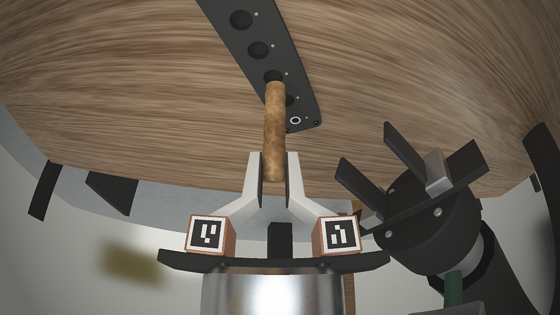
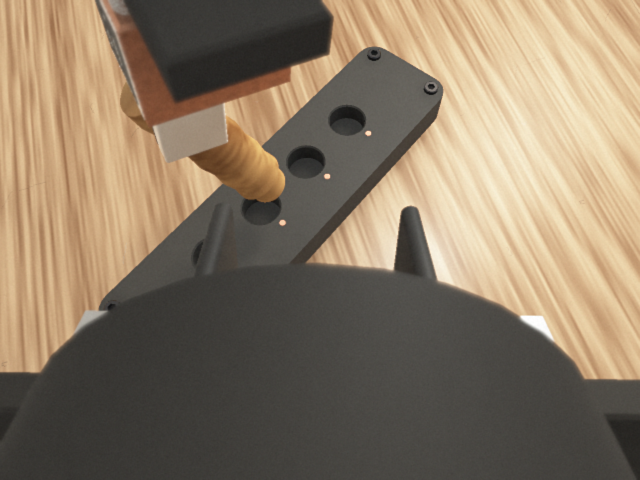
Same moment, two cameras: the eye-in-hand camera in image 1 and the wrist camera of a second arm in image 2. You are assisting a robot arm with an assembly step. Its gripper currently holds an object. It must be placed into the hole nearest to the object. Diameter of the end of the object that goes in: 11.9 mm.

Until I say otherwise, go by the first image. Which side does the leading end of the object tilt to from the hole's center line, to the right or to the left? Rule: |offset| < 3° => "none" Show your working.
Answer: Leading end at (275, 85)
50 mm back along its center line: (274, 164)
If it were straight, that would be at (275, 150)
The difference has a component of 1.0 px to the left
At about 1.95 px/mm, that's 1.0 / 1.95 = 0.5 mm
Its back end leans asin(0.5 / 50) = 1° that way, so its leading end points to the right
Final answer: none
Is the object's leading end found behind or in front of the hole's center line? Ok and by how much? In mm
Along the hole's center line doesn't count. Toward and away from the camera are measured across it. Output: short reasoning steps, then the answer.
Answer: The first image: leading end at (275, 85), hole at (273, 77)
The second image: leading end at (268, 184), hole at (260, 206)
Let g be the gap along the axis, d the offset away from the first image's camera, and s the offset to the right in the first image
s ≈ 1.7 mm
In the first image it looks 4.8 mm out along the axis: 0.57 g + 0.82 d - 0.01 s = 4.8
In the second image it looks 4.1 mm across the axis (right is positive): -0.98 d + 0.19 s = 4.1
Solving: g = 14.0 mm, d = -3.9 mm
Final answer: 3.9 mm in front
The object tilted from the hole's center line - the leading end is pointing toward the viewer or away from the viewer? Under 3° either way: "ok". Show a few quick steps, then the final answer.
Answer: If it were straight, the object would be seen about 37° from end-on
It's seen about 58° from end-on
Its back end leans 58 - 37 = 21° away from the viewer, so its leading end points toward the viewer
Final answer: toward
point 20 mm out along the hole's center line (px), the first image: (272, 96)
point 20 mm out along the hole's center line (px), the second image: (252, 175)
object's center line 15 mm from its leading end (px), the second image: (245, 166)
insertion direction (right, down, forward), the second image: [0.02, 0.42, 0.91]
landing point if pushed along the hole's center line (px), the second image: (273, 206)
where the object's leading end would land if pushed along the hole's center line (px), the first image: (275, 73)
